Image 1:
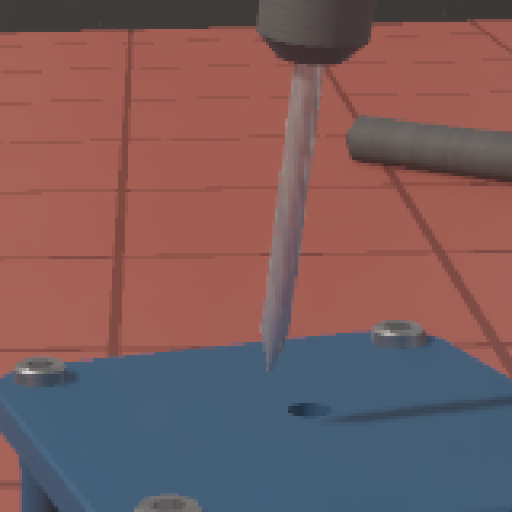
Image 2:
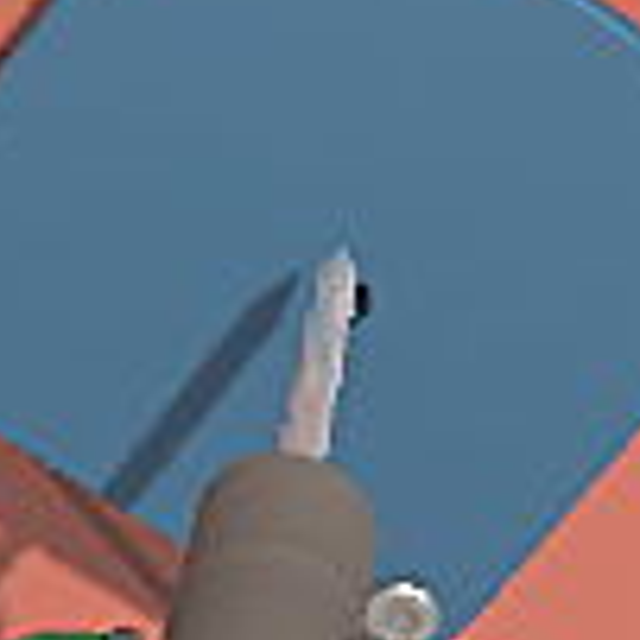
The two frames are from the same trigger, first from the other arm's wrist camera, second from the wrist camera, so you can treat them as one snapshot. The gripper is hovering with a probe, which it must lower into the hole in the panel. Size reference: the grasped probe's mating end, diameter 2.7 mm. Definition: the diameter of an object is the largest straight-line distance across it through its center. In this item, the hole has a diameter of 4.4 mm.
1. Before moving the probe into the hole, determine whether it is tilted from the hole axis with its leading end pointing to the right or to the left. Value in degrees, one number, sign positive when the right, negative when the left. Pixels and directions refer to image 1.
-6
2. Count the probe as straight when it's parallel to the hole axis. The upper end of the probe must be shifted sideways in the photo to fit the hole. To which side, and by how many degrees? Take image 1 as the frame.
Left, 6°
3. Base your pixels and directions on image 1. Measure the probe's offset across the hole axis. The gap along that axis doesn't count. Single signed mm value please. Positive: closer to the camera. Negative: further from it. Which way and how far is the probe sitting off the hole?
6.4
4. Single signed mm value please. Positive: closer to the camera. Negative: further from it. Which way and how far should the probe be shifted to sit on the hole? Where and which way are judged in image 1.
-6.4
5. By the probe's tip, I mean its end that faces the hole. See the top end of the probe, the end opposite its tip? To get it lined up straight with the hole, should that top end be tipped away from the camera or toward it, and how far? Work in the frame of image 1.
Away from the camera, 3 degrees.
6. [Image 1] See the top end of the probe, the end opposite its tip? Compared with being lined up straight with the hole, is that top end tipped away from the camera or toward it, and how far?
Toward the camera, 3 degrees.
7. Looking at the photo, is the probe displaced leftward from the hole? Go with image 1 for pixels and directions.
Yes
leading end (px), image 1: [270, 370]
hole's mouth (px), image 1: [309, 410]
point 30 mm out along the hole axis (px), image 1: [319, 105]
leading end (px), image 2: [343, 248]
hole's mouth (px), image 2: [341, 300]
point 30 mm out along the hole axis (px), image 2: [348, 562]
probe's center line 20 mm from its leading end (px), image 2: [309, 412]
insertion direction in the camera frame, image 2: [-0.01, -0.29, 0.96]
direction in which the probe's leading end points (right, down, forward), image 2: [0.11, -0.29, 0.95]
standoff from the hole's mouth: 6.1 mm
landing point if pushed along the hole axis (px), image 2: [341, 206]
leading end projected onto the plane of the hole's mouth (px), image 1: [268, 430]
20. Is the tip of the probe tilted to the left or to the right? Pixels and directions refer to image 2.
The tip is tilted to the right.
